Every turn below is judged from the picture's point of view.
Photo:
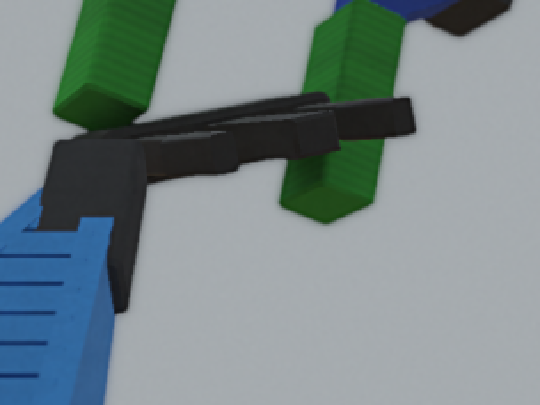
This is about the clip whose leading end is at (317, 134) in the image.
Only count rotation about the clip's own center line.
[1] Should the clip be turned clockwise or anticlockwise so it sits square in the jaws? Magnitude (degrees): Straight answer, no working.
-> Clockwise, 32°
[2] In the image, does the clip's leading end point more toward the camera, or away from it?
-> Toward
